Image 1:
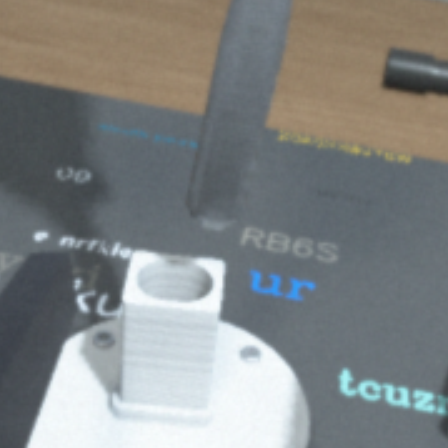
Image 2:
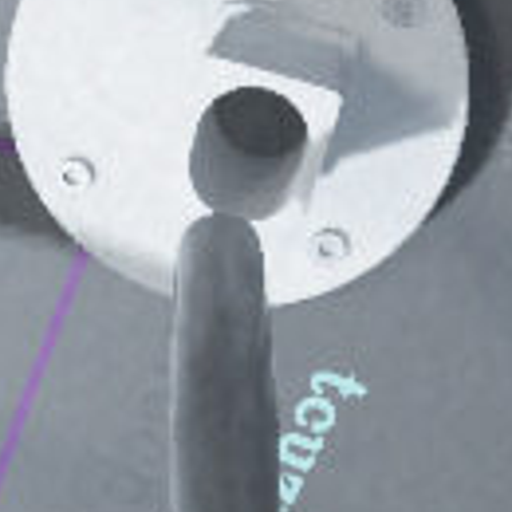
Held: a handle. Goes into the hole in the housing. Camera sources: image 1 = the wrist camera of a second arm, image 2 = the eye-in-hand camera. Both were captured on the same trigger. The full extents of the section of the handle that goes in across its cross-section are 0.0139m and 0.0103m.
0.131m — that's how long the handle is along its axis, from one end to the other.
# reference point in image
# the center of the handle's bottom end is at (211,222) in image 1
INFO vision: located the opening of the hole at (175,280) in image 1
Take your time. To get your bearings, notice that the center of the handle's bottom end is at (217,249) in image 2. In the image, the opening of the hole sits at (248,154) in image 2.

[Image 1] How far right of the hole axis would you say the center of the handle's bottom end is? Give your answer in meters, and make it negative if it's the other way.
+0.0074
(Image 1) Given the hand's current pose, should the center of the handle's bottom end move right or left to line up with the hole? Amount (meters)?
left, 0.0074 m
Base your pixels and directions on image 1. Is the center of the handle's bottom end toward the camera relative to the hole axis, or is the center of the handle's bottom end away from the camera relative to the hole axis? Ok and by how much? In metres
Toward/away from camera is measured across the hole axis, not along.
toward, 0.0006 m
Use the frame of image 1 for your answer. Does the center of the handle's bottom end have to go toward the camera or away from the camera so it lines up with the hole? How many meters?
away, 0.0006 m
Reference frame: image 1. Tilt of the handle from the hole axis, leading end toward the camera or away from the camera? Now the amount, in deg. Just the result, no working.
toward, 8.2°
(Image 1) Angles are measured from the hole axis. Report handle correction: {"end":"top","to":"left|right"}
{"end":"top","to":"left"}
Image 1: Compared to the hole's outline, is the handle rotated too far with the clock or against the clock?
against
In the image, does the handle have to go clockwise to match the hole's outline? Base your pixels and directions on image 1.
Yes.
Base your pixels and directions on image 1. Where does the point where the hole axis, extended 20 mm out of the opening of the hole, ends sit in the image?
(180,216)
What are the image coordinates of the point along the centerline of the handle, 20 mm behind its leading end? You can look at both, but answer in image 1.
(228,146)
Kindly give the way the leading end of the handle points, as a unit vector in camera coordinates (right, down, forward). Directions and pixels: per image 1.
[-0.24, 0.84, 0.49]
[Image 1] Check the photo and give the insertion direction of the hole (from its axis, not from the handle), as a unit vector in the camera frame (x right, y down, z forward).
[-0.14, 0.77, 0.62]
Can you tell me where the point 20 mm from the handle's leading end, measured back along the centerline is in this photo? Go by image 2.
(220,330)
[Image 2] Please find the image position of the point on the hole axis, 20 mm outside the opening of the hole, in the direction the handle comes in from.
(235,196)
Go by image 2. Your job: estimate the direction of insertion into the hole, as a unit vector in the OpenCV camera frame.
[0.04, -0.40, 0.92]
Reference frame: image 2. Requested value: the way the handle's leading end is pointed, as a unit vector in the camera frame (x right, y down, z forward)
[-0.07, -0.52, 0.85]
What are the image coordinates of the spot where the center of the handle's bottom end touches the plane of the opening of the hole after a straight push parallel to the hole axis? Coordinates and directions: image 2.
(232,203)
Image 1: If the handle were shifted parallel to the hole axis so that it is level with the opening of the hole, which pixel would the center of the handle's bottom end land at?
(204,284)
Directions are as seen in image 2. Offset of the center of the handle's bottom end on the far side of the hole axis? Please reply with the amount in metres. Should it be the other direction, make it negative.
+0.0074
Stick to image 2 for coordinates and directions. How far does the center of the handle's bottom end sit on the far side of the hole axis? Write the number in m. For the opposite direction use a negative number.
+0.0074
